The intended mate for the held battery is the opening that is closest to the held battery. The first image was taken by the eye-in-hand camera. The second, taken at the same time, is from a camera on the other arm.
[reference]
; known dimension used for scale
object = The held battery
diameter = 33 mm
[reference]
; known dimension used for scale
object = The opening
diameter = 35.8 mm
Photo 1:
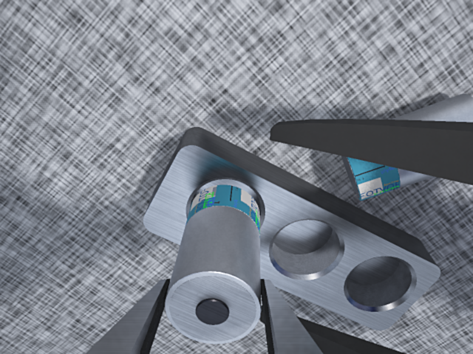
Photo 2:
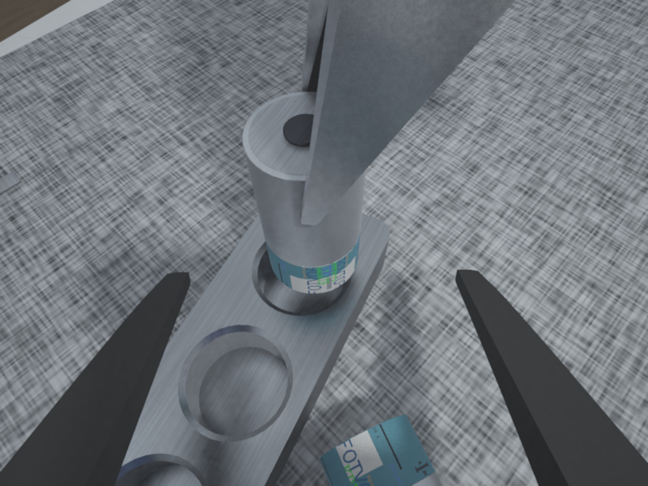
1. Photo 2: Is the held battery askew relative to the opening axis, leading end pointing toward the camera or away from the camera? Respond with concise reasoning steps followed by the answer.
If it were straight, the held battery would be seen about 29° from end-on
It's seen about 32° from end-on
Its rear end leans 32 - 29 = 3° away from the camera, so its leading end points toward the camera
Answer: toward
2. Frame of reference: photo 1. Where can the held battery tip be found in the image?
(224, 215)
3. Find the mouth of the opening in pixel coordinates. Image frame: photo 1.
(225, 212)
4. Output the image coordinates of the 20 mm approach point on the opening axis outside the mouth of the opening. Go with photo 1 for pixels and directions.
(224, 235)
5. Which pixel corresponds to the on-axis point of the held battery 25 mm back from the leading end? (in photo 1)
(220, 246)
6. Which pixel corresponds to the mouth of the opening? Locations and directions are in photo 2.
(301, 268)
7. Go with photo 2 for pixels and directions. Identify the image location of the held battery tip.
(314, 254)
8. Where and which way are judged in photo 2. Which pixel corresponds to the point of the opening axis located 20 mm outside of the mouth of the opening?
(298, 242)
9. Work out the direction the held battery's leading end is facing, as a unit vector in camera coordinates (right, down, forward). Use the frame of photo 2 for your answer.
[0.02, 0.55, 0.84]
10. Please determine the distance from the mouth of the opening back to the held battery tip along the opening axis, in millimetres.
10.5
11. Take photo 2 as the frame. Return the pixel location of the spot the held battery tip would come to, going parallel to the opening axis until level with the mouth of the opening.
(315, 267)
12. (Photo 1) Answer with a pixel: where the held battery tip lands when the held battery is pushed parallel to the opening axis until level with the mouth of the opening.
(225, 203)
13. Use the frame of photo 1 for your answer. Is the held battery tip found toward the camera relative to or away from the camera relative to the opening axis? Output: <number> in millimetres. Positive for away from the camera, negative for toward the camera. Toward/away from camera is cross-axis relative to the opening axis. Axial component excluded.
-5.2
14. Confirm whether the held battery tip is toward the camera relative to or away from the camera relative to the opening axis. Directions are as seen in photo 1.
toward
